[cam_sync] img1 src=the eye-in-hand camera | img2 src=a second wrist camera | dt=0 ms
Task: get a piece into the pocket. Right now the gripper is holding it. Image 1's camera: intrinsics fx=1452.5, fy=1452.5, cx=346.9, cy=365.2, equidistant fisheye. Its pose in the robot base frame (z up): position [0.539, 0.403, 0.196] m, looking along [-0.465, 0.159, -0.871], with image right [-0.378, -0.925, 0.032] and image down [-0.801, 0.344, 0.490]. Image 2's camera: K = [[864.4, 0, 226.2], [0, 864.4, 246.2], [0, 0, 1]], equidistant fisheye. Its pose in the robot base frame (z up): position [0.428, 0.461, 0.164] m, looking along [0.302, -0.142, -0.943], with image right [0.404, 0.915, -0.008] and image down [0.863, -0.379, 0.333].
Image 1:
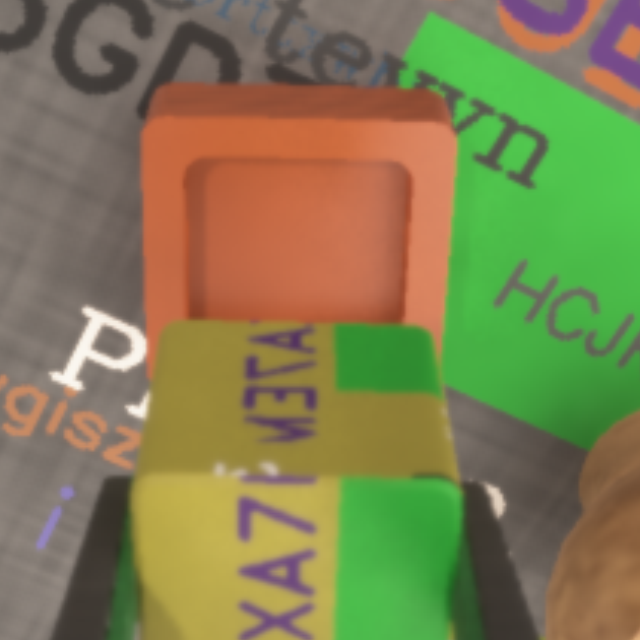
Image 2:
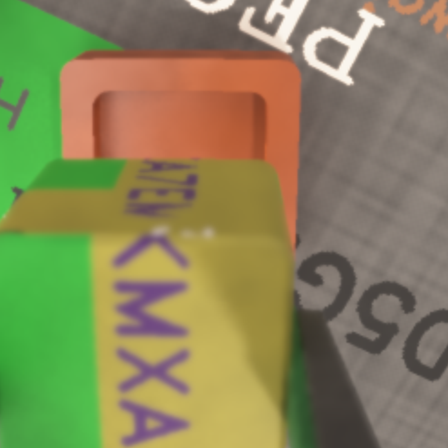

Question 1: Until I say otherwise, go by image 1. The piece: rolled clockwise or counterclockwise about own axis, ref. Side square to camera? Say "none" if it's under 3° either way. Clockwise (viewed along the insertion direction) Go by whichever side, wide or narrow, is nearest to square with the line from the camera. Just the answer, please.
none
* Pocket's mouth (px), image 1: (296, 262)
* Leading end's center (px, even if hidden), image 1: (294, 437)
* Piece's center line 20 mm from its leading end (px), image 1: (294, 545)
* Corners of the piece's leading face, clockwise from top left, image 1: (165, 322), (430, 328), (413, 541), (171, 537)
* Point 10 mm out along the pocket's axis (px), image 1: (296, 294)
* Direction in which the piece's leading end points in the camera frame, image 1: [-0.03, -0.49, 0.87]
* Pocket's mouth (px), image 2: (179, 176)
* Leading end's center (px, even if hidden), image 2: (160, 269)
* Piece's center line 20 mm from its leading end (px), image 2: (146, 335)
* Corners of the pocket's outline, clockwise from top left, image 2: (91, 90), (268, 91), (264, 258), (97, 256)
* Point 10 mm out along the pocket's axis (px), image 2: (176, 191)
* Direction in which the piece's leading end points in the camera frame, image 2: [0.00, -0.33, 0.94]
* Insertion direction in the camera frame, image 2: [0.01, -0.33, 0.94]
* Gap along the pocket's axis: 45.7 mm
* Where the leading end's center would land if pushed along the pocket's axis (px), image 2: (181, 177)
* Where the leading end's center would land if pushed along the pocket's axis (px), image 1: (294, 260)
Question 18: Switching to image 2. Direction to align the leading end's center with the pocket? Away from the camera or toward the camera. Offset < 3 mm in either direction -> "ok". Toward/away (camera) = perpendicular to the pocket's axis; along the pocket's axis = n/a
ok
